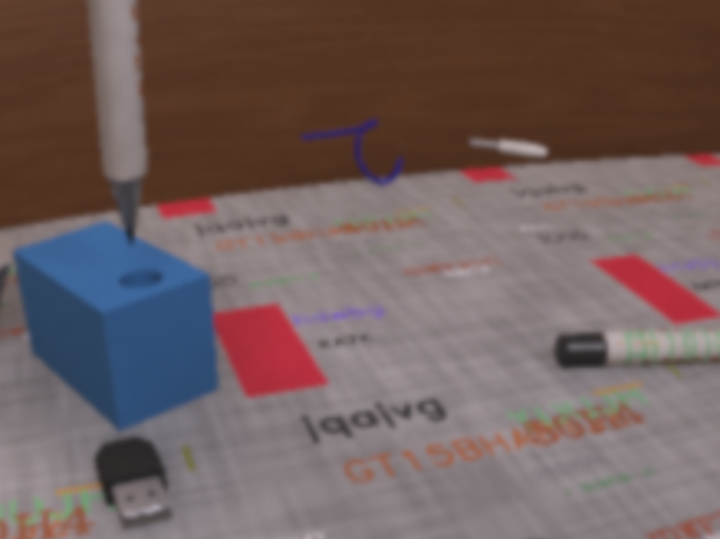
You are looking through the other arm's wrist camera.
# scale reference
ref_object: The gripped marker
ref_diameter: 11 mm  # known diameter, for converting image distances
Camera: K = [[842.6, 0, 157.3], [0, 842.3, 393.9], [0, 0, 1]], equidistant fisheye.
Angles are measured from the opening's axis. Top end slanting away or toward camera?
toward
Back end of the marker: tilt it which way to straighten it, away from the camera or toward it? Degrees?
Away from the camera, 11.4°
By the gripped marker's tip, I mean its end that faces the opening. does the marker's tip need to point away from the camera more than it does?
no
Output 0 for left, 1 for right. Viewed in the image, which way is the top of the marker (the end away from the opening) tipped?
1
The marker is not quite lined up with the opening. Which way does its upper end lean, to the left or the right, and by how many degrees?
To the right, 1.9°
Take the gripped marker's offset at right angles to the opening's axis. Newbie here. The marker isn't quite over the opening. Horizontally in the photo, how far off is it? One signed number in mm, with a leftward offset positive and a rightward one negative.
+1 mm
